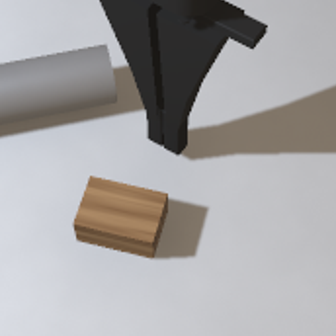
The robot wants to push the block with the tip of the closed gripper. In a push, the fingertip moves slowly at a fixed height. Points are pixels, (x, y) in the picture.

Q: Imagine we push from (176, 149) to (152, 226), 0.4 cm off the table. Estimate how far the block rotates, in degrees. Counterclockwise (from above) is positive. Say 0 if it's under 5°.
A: -33

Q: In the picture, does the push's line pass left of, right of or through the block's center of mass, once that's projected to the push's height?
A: Right of it
